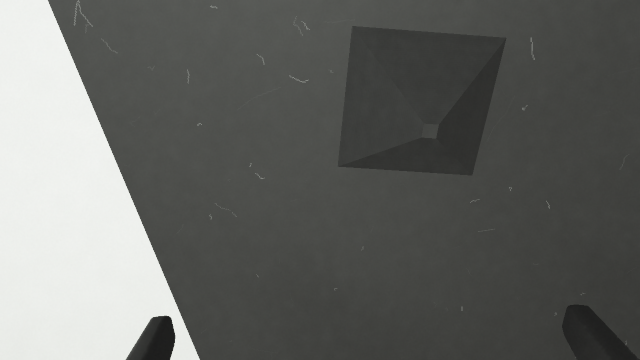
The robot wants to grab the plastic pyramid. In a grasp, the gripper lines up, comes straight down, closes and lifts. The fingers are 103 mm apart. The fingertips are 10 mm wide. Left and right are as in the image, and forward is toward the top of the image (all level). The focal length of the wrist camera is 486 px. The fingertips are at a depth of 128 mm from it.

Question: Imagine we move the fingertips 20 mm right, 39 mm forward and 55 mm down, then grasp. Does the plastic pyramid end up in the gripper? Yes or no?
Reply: No
